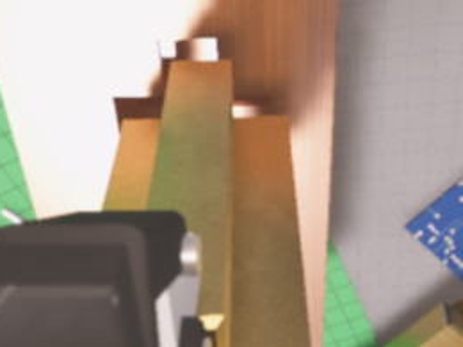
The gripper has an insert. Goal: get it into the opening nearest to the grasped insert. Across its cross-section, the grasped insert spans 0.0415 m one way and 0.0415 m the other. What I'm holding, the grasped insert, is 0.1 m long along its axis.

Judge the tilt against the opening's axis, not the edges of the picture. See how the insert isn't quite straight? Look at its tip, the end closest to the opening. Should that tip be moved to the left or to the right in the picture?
Right
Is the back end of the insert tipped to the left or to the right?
right
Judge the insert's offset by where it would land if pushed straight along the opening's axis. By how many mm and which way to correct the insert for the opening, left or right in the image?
4.7 mm left
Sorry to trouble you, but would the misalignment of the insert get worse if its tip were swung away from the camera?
Yes
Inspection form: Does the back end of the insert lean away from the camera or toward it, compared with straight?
The back end leans 2.1° toward the camera.
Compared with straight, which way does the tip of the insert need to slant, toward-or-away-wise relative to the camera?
Toward the camera
